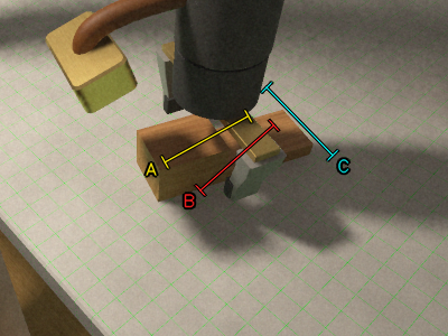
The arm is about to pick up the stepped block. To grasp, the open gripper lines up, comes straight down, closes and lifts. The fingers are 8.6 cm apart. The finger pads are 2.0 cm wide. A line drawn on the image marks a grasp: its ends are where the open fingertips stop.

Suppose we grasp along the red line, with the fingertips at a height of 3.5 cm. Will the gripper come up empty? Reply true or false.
true
